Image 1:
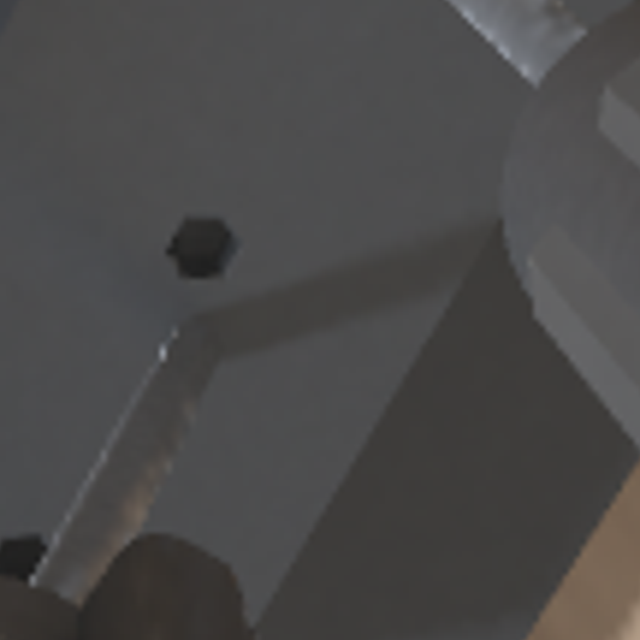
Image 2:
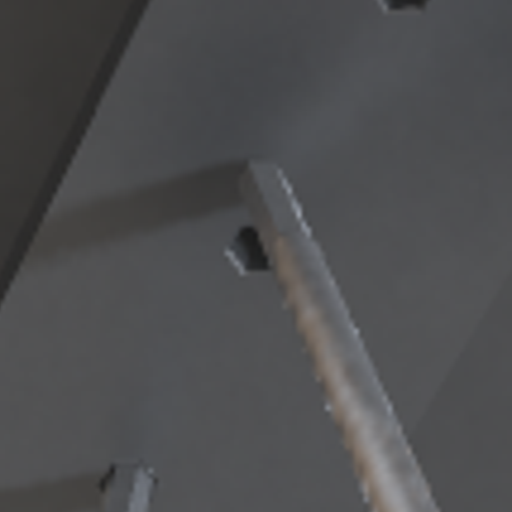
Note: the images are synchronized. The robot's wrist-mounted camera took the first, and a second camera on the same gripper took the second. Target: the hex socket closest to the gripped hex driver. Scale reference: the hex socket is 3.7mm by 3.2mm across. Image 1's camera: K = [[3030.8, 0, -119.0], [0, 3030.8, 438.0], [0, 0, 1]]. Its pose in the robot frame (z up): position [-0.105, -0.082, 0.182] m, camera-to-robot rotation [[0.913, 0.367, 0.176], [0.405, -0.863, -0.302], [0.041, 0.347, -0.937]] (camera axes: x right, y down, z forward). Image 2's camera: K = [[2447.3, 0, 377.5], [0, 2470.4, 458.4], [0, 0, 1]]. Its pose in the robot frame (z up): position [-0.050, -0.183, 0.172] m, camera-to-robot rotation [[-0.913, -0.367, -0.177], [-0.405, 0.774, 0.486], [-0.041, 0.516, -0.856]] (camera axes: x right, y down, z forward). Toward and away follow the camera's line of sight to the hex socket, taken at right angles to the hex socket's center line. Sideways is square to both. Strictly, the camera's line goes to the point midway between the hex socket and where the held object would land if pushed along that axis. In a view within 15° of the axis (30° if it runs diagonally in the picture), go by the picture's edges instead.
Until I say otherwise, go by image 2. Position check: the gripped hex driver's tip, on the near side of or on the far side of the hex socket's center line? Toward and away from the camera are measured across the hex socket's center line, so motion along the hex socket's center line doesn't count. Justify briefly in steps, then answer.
Image 2: tip at (260, 179), hex socket at (257, 249)
Image 1: tip at (196, 345), hex socket at (205, 249)
Let g be the gap along the axis, d the offset away from image 2's camera, and s the offset to the right in image 2
s ≈ -0.6 mm
In image 2 it looks -4.3 mm out along the axis: 0.45 g + 0.89 d = -4.3
In image 1 it looks 4.3 mm out along the axis: 0.32 g - 0.75 d - 0.58 s = 4.3
Solving: g = 0.5 mm, d = -5.1 mm
So: Near side

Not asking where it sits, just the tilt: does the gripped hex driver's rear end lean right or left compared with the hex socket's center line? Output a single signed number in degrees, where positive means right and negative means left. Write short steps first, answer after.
Tip at (260, 179)
30 mm back along its center line: (372, 438)
If it were straight, that would be at (213, 423)
The difference has a component of 159.8 px right
At about 19.1 px/mm, that's 159.8 / 19.1 = 8.4 mm
Its rear end leans asin(8.4 / 30) = 16° that way, so its tip points left
So: 16
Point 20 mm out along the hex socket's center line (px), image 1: (266, 375)
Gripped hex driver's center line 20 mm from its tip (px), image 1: (136, 460)
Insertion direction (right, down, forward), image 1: [-0.04, -0.35, 0.94]
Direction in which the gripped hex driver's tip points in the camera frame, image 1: [0.24, -0.29, 0.93]
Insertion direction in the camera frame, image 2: [0.04, -0.52, 0.86]
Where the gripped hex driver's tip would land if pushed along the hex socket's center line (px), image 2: (261, 176)
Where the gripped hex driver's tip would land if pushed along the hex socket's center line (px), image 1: (195, 342)

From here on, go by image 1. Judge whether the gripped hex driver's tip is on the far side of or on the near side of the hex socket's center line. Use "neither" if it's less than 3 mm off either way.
Far side

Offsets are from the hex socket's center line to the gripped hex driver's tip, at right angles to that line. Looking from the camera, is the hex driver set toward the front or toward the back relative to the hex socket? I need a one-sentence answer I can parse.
It is set toward the back.
